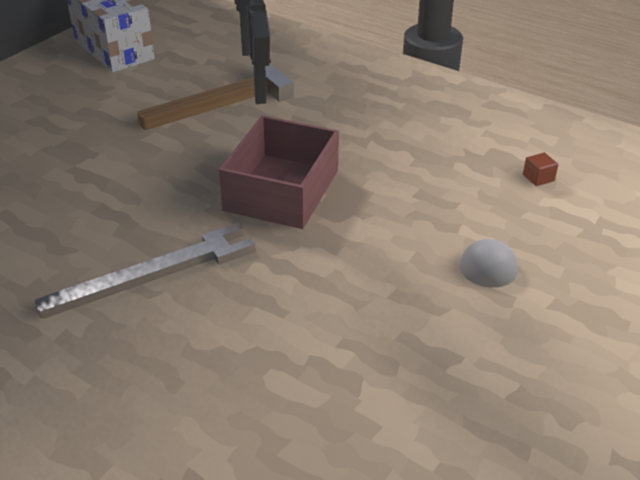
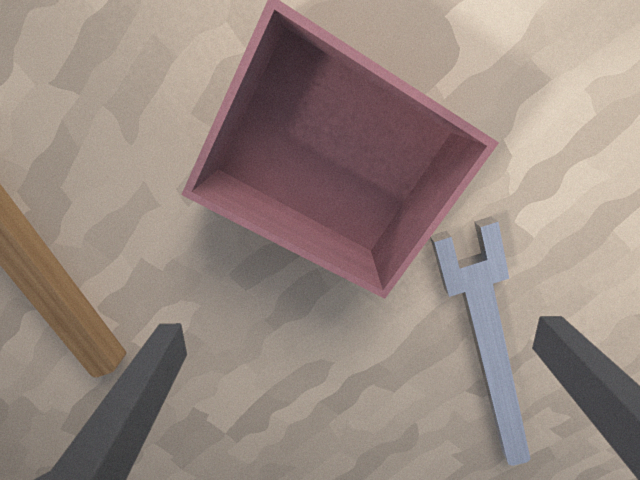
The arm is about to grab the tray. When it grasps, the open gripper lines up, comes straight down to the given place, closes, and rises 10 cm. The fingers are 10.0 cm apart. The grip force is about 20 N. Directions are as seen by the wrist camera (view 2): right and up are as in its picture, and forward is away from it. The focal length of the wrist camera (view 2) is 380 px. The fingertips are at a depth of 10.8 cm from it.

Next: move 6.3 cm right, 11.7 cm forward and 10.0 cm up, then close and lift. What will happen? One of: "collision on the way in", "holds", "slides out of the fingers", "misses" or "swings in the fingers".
holds

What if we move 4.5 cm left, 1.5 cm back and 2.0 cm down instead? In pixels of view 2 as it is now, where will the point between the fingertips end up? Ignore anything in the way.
(180, 435)

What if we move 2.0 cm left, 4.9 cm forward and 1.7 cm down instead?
(298, 347)
